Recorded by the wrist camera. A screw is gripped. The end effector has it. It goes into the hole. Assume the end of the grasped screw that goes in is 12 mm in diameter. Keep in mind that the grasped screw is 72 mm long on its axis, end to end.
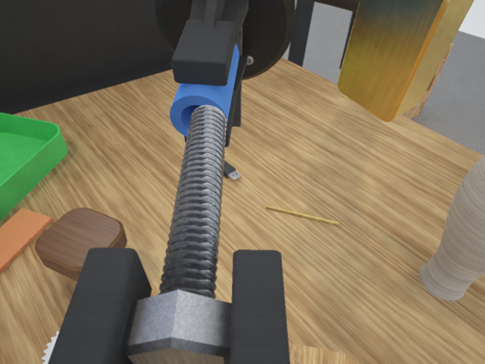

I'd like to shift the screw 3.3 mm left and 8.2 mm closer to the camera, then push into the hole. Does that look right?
Not yet. That move goes the wrong way. Swing the screw's tail end 4° left and 4° farther from the camera, pivoting on its tip. Move the screw 3.3 mm left and 8.2 mm farther from the camera. Then slide it straight in.
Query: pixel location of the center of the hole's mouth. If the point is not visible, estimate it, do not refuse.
[198, 119]
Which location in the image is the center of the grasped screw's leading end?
[208, 119]
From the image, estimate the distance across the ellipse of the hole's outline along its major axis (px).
36
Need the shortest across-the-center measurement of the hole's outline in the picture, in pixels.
27
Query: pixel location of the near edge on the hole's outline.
[201, 106]
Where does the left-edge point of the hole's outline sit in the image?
[180, 114]
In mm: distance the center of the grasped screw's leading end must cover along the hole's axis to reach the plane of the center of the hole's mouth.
7.8 mm
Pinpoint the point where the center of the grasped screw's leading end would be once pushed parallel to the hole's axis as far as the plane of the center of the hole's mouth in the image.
[212, 104]
